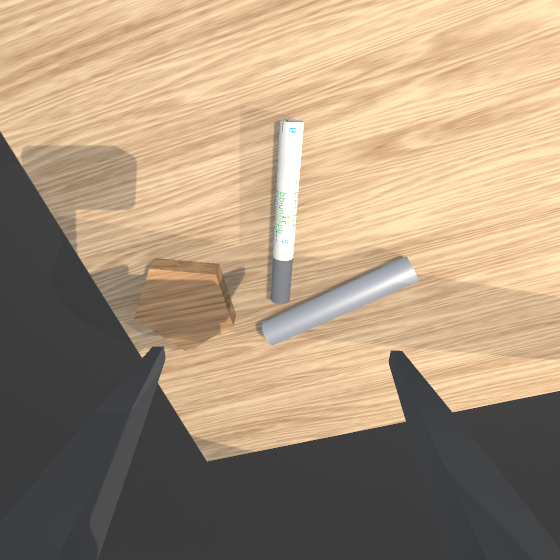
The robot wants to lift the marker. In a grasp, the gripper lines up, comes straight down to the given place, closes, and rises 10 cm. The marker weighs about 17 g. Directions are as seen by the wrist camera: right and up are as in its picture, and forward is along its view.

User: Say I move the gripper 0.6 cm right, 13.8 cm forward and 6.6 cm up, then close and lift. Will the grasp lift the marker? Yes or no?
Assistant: No
